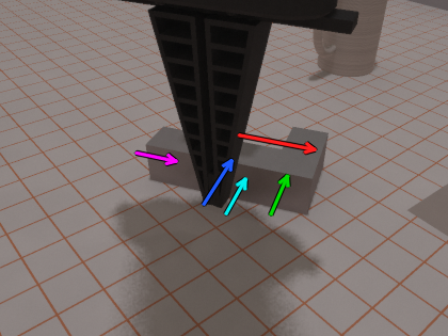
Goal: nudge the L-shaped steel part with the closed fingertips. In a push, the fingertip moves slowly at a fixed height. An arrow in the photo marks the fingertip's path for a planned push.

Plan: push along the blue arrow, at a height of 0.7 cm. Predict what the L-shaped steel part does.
It slides, and turns clockwise by about 30° (seen from above).
